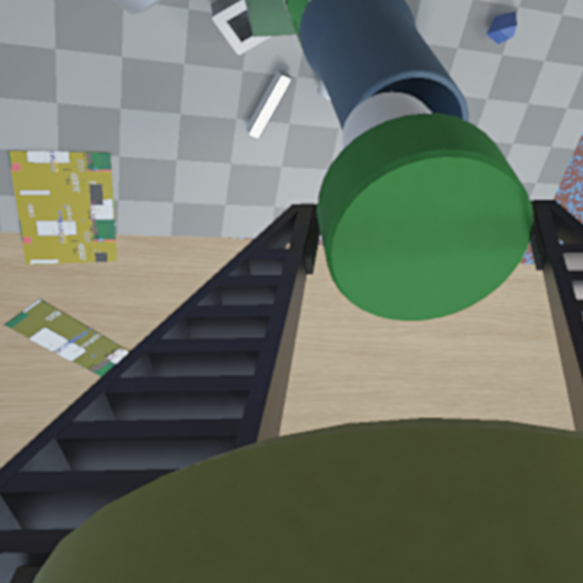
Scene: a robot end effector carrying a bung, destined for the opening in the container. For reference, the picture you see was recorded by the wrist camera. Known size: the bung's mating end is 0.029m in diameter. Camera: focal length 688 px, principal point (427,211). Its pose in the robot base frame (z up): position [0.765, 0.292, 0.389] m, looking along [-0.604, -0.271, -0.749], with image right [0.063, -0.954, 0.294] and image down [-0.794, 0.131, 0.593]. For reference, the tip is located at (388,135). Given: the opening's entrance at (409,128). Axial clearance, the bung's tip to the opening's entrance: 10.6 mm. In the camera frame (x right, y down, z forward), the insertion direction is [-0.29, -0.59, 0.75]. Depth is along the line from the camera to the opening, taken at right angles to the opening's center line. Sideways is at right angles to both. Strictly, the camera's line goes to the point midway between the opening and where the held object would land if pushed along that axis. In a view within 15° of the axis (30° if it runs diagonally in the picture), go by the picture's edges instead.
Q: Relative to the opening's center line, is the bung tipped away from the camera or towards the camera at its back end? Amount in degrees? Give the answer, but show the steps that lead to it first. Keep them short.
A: If it were straight, the bung would be seen about 34° from end-on
It's seen about 31° from end-on
Its back end leans 34 - 31 = 3° towards the camera, so its tip points away from the camera
Final answer: 3° towards
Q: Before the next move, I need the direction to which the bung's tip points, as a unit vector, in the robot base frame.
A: [-0.04, -0.06, -1.00]
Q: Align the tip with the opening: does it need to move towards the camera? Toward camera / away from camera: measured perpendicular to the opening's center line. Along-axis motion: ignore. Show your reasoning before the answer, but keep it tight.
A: Tip at (388,135), opening at (409,128)
Gap along the axis ≈ 10.6 mm
Pushed straight in, it lands at (377,113)
Its miss has a component of 28.0 px towards the camera
Scale that way ≈ 3.31 px/mm
Offset = 28.0 / 3.31 = 8.5 mm
Final answer: No
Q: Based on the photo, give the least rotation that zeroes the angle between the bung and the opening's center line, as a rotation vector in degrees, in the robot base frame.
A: [3, -3, 0]
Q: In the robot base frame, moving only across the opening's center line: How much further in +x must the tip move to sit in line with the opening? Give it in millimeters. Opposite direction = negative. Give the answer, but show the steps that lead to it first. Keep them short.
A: Move right ≈ 5.4 mm, along [0.43, -0.90, 0.00]
Move away from the camera ≈ 8.5 mm, along [-0.90, -0.43, 0.00]
x: 5.4 × 0.43 + 8.5 × -0.9 = -5.3 mm
Final answer: -5.3
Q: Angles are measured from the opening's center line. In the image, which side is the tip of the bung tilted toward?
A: Right
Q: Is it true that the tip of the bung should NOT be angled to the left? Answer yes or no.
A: no
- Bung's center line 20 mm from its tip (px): (406,179)
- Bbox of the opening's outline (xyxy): [354, 77, 462, 175]
